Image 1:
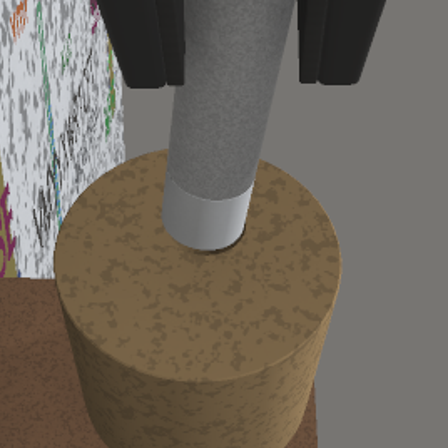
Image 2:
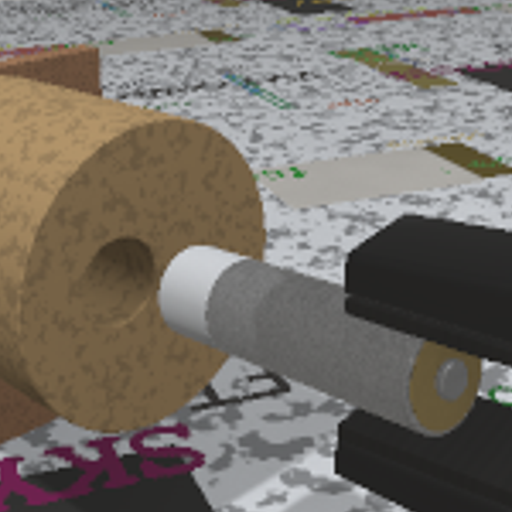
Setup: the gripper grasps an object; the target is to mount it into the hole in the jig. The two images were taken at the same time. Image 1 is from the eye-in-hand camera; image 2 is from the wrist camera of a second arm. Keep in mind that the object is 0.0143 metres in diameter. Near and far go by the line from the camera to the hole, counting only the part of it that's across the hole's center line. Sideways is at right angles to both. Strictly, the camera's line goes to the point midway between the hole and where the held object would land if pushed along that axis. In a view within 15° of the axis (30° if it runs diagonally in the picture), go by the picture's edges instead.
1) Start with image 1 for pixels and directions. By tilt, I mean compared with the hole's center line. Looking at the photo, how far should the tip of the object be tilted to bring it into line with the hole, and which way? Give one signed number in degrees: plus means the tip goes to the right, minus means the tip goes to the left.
6°
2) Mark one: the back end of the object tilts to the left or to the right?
right
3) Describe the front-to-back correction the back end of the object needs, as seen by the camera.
Leaning toward the camera
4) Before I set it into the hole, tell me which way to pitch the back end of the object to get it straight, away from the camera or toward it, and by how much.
Toward the camera by 5°
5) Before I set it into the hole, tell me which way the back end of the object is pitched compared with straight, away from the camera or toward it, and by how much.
Away from the camera by 5°
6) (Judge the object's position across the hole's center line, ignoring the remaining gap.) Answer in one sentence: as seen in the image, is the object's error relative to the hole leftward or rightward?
Its error is leftward.
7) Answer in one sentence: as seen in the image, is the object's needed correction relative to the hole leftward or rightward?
Its needed correction is rightward.
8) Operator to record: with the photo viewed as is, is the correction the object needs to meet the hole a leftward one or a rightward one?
Rightward
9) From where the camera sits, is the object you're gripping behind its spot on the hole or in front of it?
In front
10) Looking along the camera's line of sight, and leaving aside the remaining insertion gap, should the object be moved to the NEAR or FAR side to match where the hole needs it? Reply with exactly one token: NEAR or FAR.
FAR
